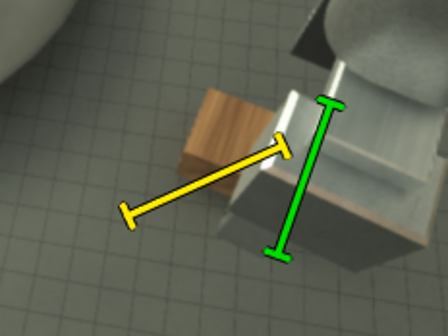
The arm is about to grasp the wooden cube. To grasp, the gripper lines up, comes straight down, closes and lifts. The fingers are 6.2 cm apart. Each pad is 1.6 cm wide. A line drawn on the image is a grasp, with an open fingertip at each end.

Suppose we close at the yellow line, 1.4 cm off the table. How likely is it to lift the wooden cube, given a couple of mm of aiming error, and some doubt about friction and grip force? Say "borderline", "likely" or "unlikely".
unlikely
